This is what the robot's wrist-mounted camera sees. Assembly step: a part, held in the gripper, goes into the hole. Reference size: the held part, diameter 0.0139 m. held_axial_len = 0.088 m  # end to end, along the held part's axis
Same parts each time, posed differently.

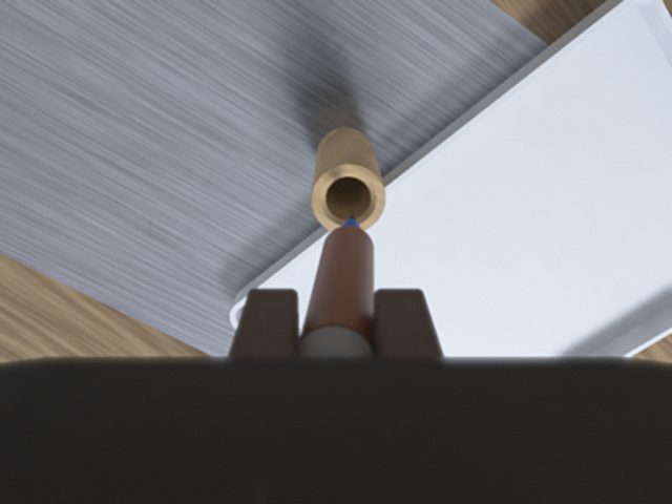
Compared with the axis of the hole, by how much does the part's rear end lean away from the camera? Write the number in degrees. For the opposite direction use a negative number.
-2
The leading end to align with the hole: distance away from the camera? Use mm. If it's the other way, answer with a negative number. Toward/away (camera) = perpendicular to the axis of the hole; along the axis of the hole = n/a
-4
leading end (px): (352, 217)
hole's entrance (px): (348, 200)
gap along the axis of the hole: 5 mm

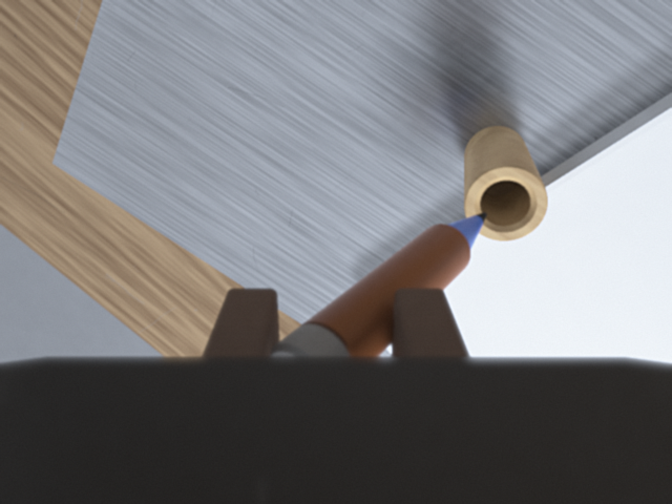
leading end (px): (484, 214)
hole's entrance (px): (505, 205)
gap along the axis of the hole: 9 mm

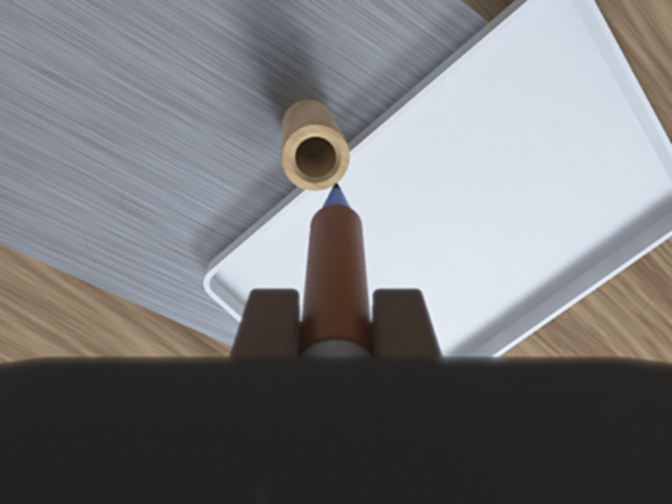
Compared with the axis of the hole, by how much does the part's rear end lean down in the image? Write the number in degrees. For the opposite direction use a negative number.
7
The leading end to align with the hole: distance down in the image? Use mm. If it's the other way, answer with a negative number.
-2
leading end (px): (336, 184)
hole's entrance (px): (315, 158)
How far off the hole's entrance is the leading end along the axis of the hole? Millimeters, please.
Hard to tell when looking along the axis: about 11 to 31 mm. A side view would settle it.
